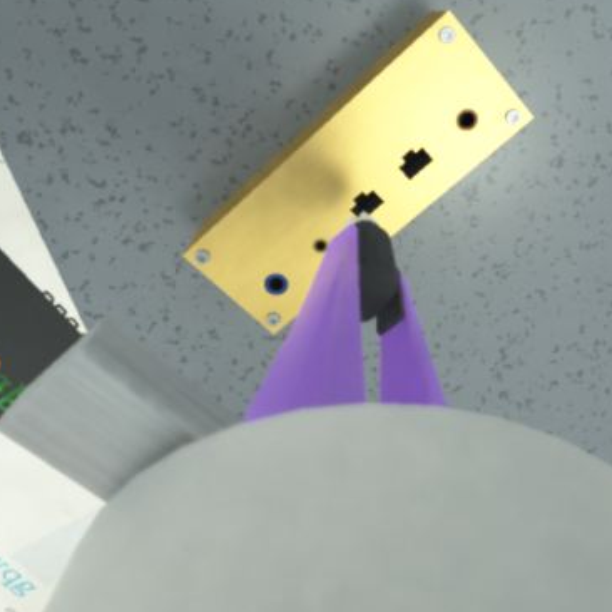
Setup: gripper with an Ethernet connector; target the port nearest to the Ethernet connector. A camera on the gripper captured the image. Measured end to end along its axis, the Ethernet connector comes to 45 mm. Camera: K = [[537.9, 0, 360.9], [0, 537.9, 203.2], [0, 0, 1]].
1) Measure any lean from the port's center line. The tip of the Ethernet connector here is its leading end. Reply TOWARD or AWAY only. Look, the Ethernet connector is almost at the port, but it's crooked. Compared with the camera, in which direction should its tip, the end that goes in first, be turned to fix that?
TOWARD
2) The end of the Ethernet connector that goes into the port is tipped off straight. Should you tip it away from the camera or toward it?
toward
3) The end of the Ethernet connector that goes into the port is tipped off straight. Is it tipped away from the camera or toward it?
away
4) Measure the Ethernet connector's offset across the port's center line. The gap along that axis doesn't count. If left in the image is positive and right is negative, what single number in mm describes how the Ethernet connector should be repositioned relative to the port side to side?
-3.7 mm
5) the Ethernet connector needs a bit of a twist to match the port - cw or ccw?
cw
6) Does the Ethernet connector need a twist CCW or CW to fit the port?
It needs an 11° twist CW.
